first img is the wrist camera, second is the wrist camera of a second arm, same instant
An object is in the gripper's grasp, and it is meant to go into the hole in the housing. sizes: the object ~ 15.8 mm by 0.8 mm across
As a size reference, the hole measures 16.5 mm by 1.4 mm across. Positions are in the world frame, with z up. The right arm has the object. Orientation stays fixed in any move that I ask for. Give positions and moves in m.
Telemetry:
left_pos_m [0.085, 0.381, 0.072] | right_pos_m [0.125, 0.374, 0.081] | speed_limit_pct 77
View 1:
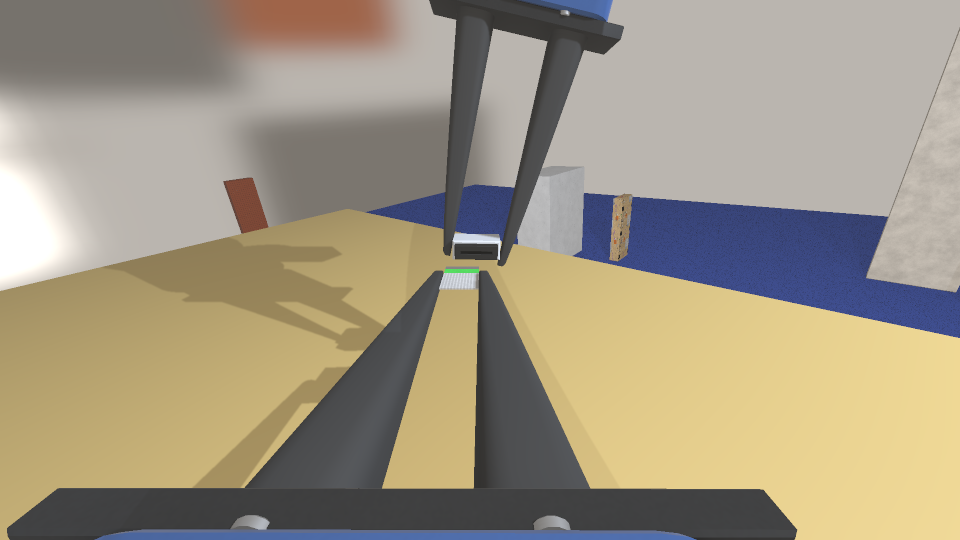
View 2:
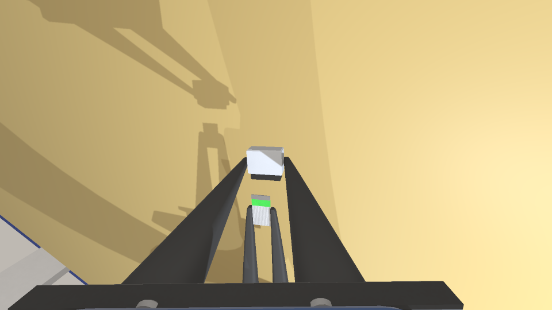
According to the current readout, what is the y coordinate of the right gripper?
0.374 m
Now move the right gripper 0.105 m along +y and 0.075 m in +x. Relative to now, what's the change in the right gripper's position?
[0.075, 0.105, 0.000]
